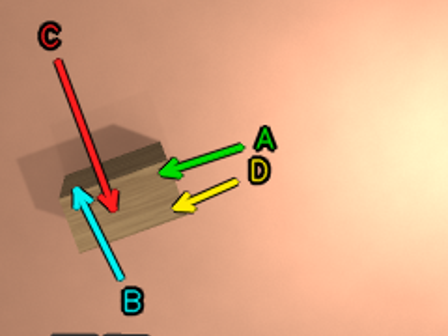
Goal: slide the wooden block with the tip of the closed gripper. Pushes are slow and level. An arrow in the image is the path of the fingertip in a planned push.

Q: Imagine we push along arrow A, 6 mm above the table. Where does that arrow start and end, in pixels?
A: From (240, 147) to (162, 172)

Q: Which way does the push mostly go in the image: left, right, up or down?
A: left

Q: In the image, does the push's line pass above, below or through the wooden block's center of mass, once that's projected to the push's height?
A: Through it

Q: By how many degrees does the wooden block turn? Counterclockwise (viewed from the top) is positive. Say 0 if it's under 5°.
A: 0
